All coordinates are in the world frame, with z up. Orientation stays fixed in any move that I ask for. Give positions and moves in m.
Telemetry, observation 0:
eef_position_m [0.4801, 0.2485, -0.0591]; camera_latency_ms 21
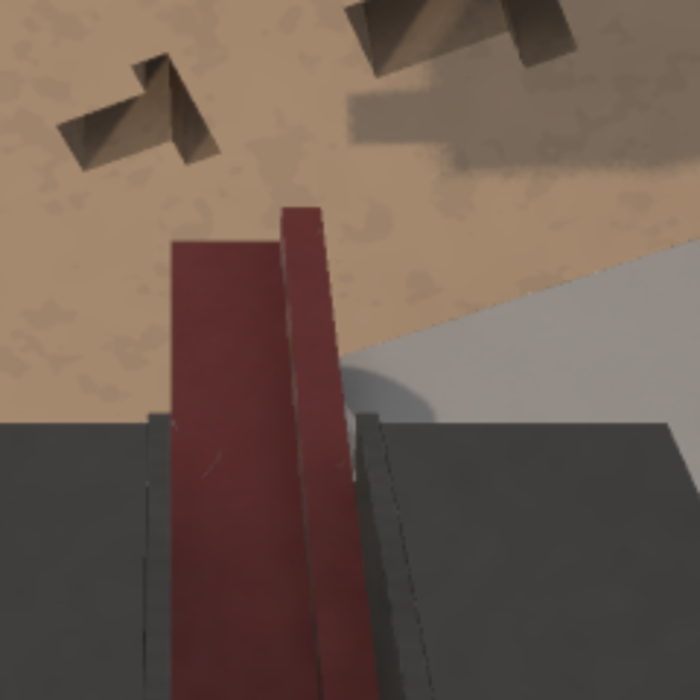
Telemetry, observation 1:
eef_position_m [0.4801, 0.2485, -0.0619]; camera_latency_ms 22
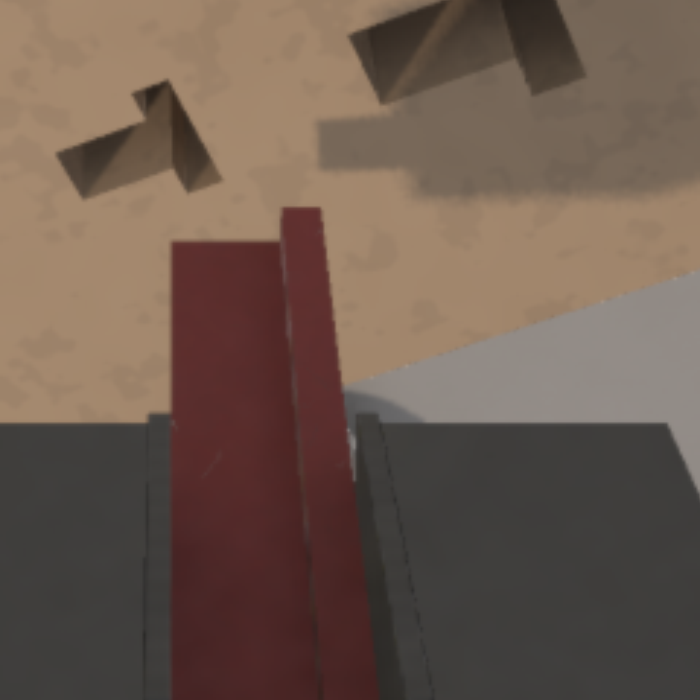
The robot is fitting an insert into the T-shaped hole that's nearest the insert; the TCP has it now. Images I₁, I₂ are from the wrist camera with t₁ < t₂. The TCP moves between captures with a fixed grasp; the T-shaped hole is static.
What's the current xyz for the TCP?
[0.4801, 0.2485, -0.0619]
